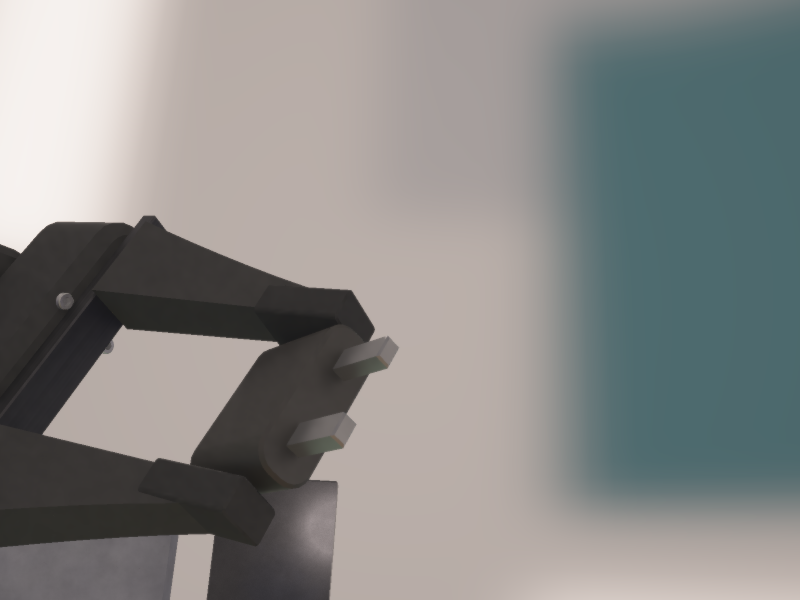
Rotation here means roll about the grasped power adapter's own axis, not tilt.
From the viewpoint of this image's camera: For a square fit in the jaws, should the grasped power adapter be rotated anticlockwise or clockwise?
Anticlockwise
